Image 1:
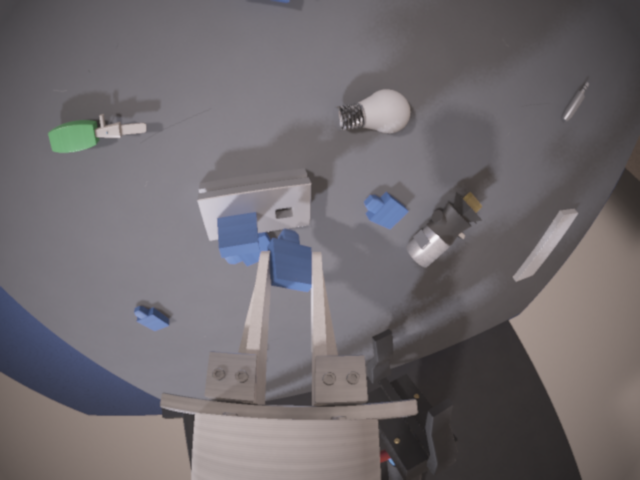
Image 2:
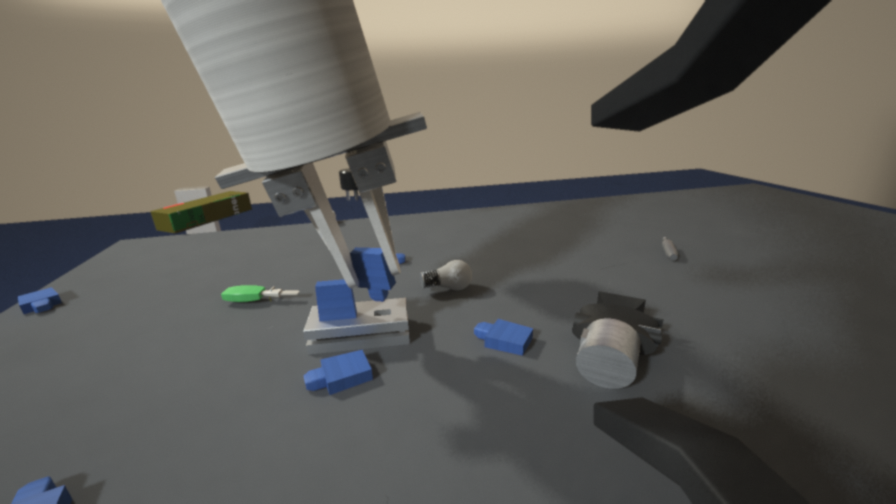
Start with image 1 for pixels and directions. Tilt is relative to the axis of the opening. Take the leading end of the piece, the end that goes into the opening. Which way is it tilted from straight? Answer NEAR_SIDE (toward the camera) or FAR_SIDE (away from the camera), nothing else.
NEAR_SIDE

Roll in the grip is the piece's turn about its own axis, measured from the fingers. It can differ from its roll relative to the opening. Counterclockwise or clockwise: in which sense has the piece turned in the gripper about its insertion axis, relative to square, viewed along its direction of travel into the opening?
Clockwise

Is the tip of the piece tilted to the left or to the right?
The tip is tilted to the right.

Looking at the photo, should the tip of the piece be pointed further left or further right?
It should be pointed further left.

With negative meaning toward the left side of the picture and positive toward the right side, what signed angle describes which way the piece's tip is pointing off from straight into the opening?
+8°

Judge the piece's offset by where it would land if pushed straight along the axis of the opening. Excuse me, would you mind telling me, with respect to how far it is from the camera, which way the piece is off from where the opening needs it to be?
Too far from the camera

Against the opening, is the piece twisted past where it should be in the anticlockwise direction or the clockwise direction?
clockwise
